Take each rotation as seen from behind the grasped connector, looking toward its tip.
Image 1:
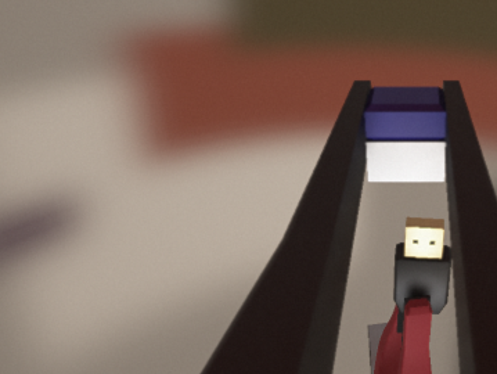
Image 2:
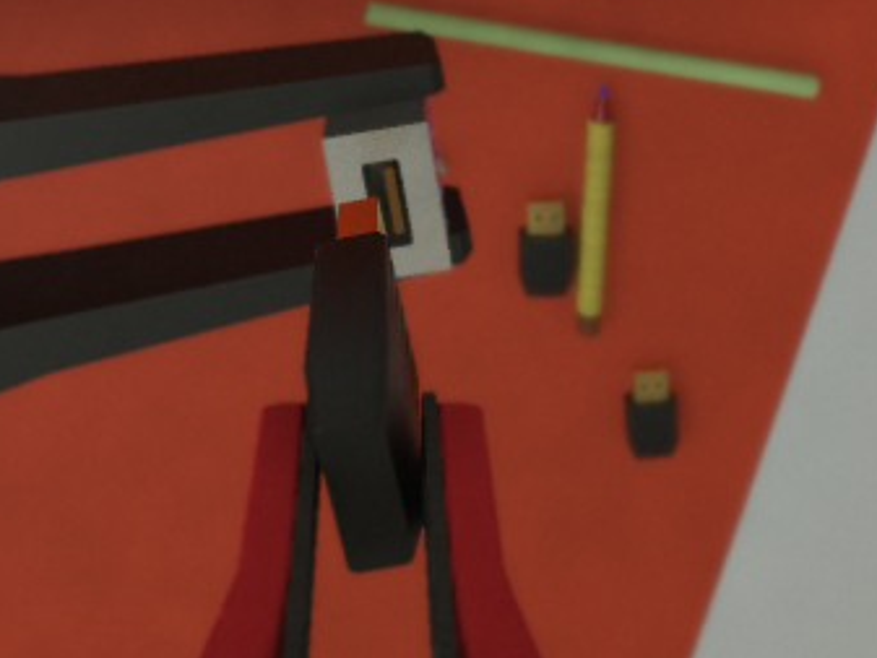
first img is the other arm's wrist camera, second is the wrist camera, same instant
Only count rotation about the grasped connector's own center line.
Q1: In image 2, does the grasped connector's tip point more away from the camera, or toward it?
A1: Away

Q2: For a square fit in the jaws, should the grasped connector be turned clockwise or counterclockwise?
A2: Clockwise
